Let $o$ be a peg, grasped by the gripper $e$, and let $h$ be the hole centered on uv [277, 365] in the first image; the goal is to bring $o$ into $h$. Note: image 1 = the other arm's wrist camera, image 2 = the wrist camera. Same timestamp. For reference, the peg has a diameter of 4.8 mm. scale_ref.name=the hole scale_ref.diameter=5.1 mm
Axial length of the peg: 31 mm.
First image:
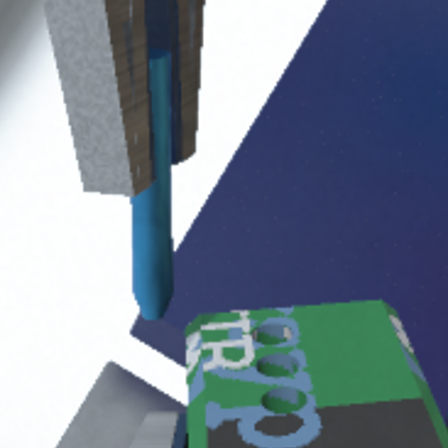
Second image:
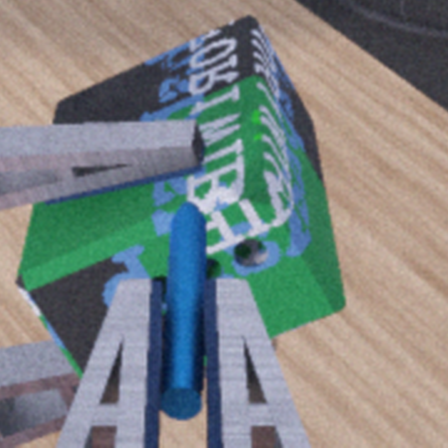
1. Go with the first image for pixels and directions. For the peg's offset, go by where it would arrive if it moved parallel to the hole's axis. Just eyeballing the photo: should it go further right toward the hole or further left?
It should go further right.
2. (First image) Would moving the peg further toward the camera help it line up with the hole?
Yes
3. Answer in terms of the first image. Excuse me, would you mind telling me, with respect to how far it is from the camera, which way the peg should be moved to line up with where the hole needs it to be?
Nearer the camera
